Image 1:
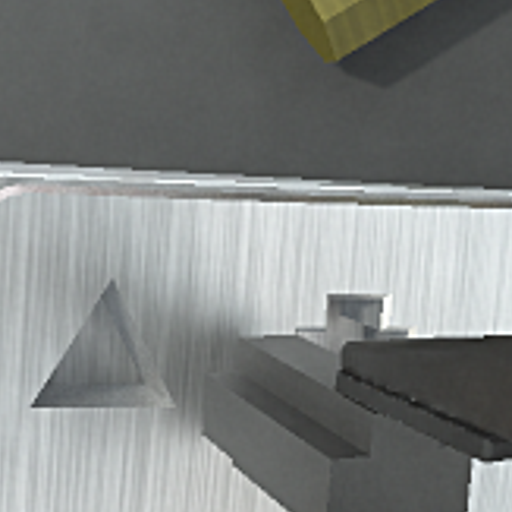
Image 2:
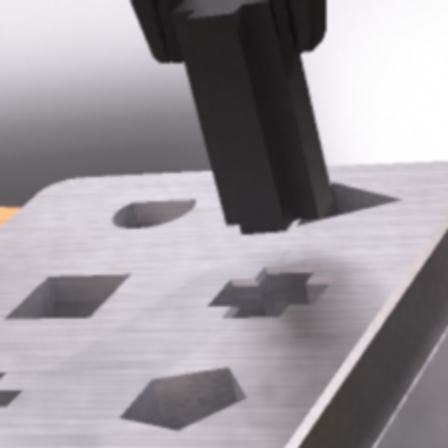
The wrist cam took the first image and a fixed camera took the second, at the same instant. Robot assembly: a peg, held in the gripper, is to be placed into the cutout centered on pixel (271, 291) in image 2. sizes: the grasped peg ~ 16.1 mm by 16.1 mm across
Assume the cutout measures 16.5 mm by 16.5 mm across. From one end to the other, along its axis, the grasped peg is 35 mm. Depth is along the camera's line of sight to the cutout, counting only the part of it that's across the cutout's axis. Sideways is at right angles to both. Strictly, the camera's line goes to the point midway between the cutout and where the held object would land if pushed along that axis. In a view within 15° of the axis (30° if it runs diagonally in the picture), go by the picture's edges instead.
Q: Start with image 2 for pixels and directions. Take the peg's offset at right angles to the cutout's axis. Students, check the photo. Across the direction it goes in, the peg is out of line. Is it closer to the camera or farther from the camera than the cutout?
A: Farther
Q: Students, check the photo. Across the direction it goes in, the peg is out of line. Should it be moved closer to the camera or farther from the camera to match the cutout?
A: Closer
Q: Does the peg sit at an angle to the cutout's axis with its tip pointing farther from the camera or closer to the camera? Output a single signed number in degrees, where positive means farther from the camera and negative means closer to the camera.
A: -1
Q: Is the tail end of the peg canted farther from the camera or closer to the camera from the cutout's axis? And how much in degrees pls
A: 1 deg farther
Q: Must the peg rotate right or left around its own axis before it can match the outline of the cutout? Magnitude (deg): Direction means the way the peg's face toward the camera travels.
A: 2 deg left
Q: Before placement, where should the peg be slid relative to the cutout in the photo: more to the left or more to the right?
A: It should be slid more to the left.
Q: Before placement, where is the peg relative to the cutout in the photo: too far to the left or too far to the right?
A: It's too far to the right.
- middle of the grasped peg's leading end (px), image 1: [264, 399]
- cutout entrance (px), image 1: [354, 362]
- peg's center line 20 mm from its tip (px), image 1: [335, 446]
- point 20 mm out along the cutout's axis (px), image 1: [430, 396]
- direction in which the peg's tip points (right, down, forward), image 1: [-0.19, -0.04, 0.98]
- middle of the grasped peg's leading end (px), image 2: [280, 212]
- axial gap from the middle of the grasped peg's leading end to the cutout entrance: 6.5 mm
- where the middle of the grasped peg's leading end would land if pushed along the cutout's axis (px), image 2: [288, 249]
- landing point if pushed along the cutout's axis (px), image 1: [245, 388]
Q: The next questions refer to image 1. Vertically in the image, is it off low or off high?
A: Low
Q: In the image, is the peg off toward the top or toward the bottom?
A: Bottom
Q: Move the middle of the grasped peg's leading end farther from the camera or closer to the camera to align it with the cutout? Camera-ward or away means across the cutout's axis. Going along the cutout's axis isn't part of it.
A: farther
